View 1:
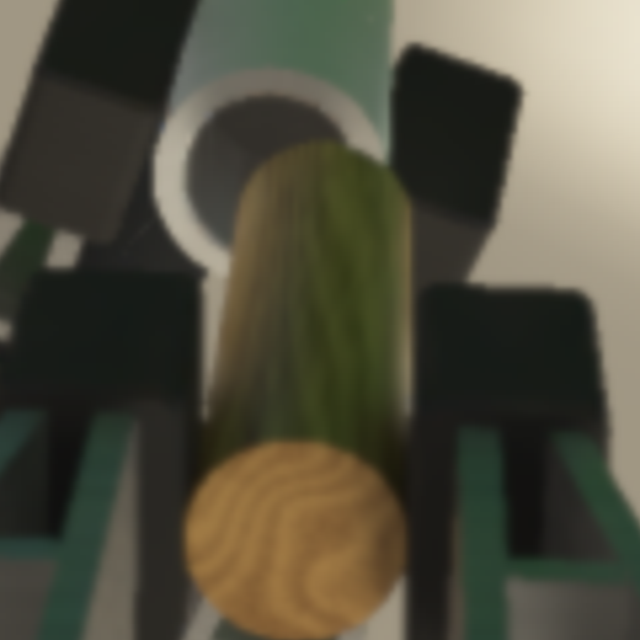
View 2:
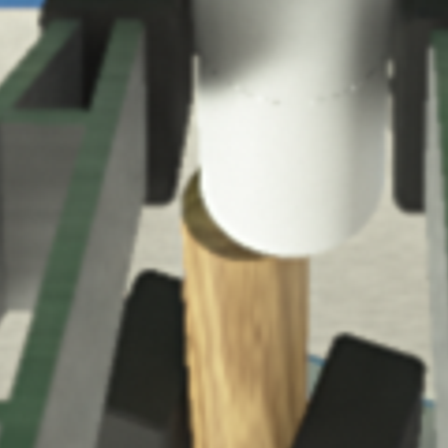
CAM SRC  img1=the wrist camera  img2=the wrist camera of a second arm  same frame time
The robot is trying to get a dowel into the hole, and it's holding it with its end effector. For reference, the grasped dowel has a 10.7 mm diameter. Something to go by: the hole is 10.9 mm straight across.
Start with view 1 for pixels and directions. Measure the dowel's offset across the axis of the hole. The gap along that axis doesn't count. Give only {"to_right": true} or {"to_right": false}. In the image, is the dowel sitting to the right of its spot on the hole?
{"to_right": true}

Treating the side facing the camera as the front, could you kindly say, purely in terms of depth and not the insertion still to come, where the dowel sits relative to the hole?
Behind it

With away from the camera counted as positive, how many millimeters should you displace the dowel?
-1 mm

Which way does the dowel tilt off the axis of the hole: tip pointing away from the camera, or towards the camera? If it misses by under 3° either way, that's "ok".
ok

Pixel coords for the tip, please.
(324, 223)

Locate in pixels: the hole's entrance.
(270, 178)

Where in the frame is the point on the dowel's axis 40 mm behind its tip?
(298, 520)

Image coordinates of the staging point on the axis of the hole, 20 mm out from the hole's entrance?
(251, 299)

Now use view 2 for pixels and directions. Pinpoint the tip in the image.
(245, 204)

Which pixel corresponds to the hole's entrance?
(292, 175)

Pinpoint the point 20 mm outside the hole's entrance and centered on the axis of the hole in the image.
(292, 307)

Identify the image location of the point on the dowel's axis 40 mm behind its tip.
(250, 443)

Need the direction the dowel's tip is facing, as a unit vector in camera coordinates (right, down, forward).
[0.01, -0.72, -0.69]

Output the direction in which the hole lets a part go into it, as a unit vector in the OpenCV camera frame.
[0.00, -0.71, -0.70]

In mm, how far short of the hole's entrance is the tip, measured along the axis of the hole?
4 mm

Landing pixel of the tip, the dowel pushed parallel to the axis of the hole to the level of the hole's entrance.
(245, 174)

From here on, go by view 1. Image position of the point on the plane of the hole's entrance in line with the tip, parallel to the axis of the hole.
(327, 199)

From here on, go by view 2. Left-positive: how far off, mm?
4 mm

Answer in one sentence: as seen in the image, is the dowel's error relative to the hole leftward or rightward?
Its error is leftward.
